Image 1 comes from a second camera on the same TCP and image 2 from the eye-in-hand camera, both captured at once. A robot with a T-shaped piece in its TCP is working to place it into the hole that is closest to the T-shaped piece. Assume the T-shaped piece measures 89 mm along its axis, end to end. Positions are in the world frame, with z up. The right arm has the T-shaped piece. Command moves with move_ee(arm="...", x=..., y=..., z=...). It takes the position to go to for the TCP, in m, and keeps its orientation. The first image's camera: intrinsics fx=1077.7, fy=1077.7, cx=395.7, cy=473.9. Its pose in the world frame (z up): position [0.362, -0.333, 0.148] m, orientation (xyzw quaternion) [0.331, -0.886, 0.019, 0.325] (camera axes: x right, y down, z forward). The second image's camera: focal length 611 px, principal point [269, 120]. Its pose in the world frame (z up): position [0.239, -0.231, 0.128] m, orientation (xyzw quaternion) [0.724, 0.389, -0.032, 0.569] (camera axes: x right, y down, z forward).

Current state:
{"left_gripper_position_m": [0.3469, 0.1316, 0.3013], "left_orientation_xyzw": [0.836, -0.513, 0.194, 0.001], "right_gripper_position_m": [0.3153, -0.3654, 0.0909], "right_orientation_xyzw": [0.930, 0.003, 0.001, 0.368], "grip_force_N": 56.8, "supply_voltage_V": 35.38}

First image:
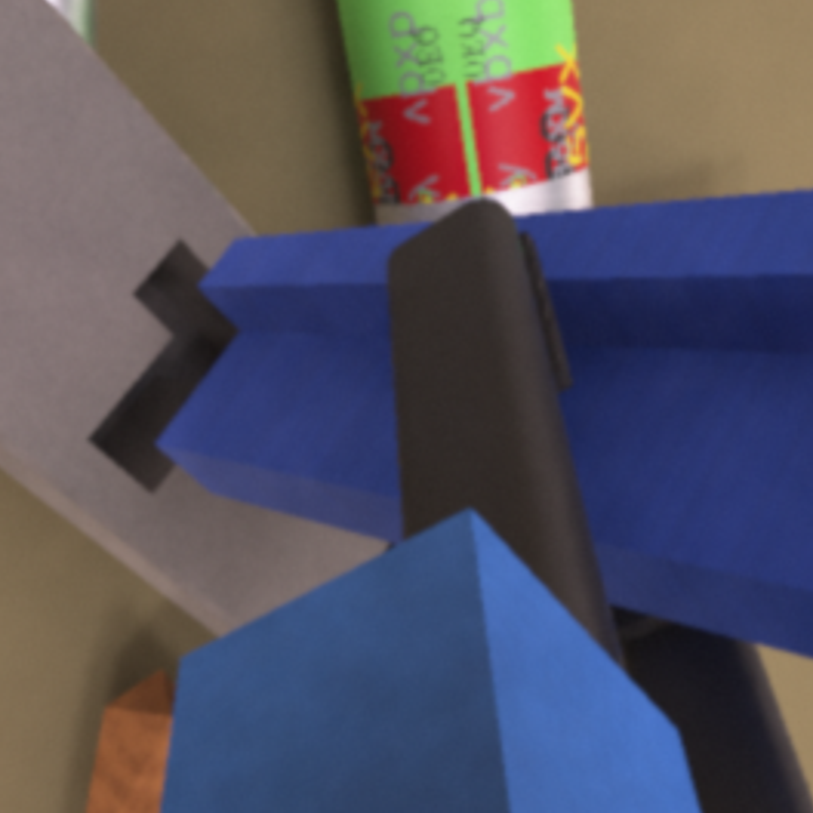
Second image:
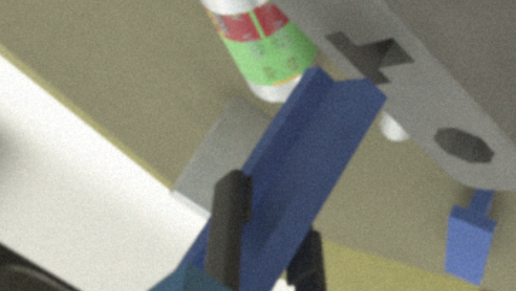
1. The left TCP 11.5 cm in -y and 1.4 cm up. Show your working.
Now at [0.3469, 0.1316, 0.3013]
Move by [0.0000, -0.1150, 0.0140]
x: 0.3469 + 0.0000 = 0.3469
y: 0.1316 - 0.1150 = 0.0166
z: 0.3013 + 0.0140 = 0.3153
=> move_ee(arm="left", x=0.3469, y=0.0166, z=0.3153)
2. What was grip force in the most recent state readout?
56.8 N
